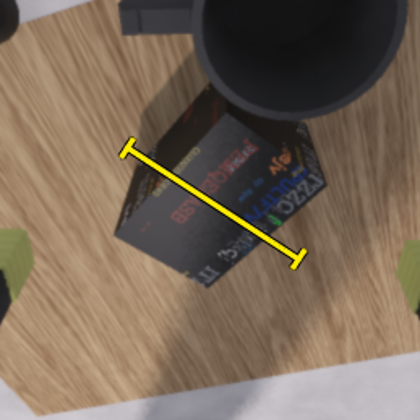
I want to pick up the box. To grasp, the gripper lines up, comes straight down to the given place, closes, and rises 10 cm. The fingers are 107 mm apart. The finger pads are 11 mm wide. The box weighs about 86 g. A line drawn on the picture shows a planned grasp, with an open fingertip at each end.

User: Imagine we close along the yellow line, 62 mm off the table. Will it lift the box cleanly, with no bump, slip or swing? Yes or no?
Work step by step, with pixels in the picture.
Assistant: Open fingertips: (127, 147) and (298, 259)
Way in: clear.
Between the pads: nothing. They close 3 mm short of it.
Answer: No
